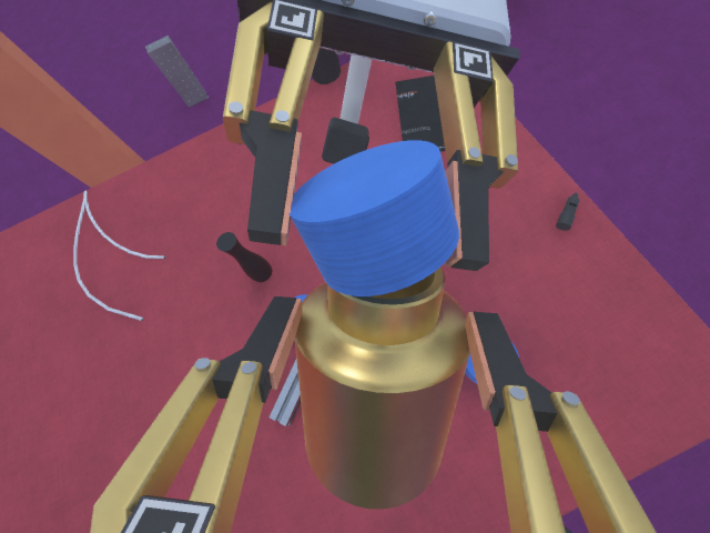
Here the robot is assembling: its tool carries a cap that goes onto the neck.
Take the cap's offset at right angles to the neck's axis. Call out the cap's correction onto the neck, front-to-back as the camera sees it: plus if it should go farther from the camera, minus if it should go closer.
+3 mm
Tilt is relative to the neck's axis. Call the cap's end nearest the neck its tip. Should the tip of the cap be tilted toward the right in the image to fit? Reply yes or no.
no
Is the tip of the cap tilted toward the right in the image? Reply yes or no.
yes
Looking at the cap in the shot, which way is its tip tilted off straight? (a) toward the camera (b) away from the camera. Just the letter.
b
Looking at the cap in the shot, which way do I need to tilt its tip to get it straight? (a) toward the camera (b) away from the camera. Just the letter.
a
